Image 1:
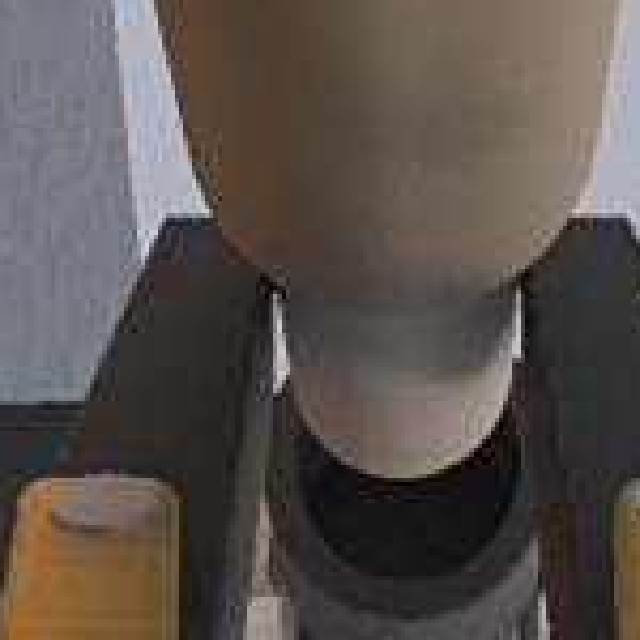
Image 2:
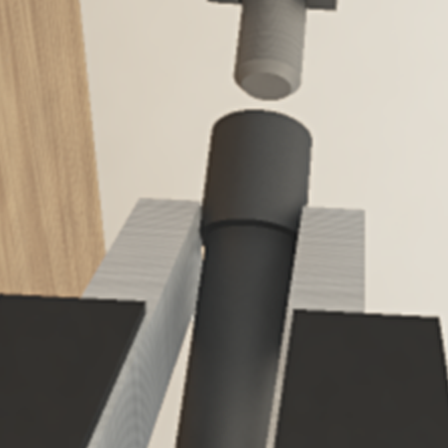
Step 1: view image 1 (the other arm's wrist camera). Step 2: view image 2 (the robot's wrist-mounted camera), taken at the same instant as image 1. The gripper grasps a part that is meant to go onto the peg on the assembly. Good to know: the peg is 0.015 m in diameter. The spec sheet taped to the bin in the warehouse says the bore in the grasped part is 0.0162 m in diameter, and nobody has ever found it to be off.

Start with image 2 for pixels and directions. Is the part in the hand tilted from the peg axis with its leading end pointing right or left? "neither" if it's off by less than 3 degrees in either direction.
neither
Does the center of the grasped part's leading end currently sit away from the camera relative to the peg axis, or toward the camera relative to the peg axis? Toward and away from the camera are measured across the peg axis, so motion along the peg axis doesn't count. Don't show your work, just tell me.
toward
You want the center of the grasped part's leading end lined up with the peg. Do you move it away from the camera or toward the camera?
away
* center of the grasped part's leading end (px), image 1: [408, 457]
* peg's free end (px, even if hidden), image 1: [401, 366]
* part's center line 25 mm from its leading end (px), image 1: [410, 535]
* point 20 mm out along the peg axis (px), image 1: [403, 441]
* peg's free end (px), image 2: [266, 87]
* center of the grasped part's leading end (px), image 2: [262, 136]
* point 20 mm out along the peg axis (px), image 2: [258, 167]
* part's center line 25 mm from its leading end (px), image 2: [251, 245]
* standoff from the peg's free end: 13.9 mm
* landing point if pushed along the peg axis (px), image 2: [267, 80]
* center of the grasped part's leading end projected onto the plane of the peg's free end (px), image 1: [406, 406]
